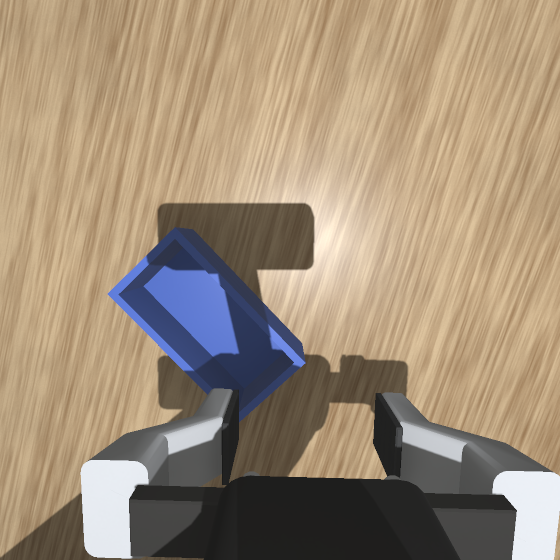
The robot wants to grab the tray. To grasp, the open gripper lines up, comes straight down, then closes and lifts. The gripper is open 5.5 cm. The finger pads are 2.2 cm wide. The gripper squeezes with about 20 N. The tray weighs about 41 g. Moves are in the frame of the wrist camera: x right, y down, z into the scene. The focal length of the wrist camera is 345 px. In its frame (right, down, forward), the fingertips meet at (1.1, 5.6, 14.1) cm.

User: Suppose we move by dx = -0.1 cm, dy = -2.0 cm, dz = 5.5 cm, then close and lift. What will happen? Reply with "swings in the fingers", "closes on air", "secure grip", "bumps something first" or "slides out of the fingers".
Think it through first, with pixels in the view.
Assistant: Open fingertips: (249, 341) and (346, 344)
Their height above the table: 1.1 cm
Way in: clear.
The fingers overlap it by 2.3 cm from their tips.
Width at the pads: 1.7 cm
Once gripped, the pads press on it about 20° from head-on.
Weight: about 41 g
Center of mass: (215, 319), 4.4 cm horizontally from the middle of where it's gripped
The pads can hold that.
Answer: secure grip

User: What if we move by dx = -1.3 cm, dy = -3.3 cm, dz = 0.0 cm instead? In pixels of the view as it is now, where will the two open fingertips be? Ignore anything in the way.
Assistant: (206, 333) and (340, 336)

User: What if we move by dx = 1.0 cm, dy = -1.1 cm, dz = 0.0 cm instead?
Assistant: (263, 388) and (398, 392)

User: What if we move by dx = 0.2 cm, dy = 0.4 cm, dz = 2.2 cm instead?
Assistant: (248, 405) and (364, 408)

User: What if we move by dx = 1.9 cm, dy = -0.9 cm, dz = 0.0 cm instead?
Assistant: (285, 392) and (421, 395)

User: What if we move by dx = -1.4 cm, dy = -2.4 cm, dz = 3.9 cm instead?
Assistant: (222, 339) and (327, 341)

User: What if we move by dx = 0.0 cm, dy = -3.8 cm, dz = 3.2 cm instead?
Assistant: (246, 314) and (356, 316)

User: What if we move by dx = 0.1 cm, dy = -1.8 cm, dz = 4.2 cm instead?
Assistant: (249, 350) and (353, 352)

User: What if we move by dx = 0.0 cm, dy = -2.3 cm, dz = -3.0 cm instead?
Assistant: (228, 379) and (399, 383)
